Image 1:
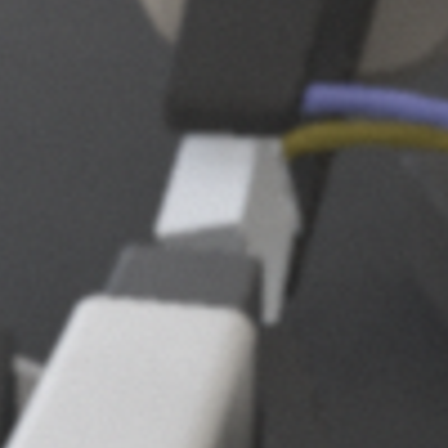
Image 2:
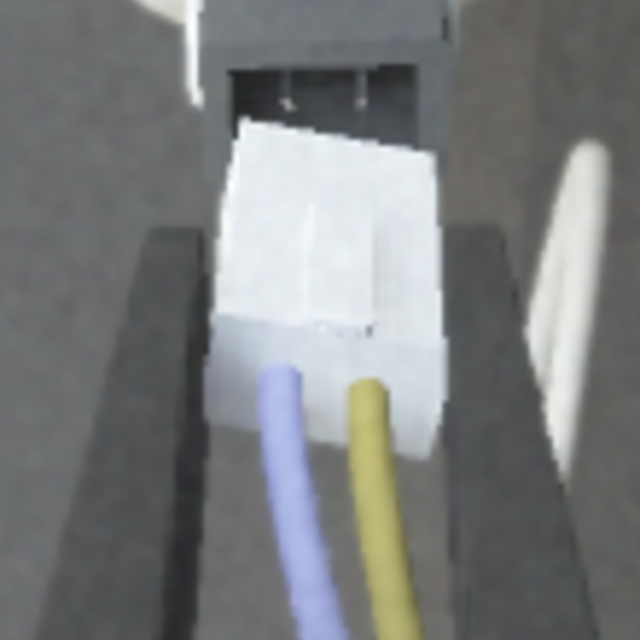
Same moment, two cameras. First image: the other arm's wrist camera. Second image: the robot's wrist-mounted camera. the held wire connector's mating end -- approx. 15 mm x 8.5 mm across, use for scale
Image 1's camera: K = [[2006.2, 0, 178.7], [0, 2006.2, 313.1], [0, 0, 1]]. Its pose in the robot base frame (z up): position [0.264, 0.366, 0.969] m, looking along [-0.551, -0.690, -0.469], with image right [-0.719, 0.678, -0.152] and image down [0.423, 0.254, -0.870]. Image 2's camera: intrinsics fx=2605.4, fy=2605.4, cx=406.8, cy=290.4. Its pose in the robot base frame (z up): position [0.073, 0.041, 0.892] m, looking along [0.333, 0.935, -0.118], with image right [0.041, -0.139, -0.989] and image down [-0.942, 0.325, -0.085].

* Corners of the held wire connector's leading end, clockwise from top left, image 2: (241, 117), (433, 152), (409, 244), (221, 211)
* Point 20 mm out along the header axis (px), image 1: (232, 243)
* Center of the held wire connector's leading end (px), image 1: (214, 290)

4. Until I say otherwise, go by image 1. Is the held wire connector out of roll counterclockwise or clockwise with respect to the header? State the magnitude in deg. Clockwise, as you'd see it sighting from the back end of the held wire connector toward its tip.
Clockwise, 13°

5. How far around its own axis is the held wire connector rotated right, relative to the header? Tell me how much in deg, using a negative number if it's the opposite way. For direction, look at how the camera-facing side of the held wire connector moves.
-13
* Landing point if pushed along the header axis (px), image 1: (195, 340)
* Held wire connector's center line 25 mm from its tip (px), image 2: (324, 361)
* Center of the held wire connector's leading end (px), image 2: (326, 182)
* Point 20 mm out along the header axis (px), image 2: (328, 257)
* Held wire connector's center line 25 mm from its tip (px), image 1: (242, 177)
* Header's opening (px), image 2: (325, 113)
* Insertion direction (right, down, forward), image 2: [-0.04, -0.59, 0.81]
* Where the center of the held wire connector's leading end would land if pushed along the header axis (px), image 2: (325, 113)
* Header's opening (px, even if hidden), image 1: (195, 340)

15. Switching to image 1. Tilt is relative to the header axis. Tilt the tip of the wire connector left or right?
Left

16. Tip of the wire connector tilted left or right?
Right
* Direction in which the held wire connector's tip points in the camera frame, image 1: [-0.14, 0.52, -0.84]

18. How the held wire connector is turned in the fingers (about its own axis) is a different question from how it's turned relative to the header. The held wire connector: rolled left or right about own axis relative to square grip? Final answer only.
Left

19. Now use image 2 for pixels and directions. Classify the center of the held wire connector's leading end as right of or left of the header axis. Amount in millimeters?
0.0 mm
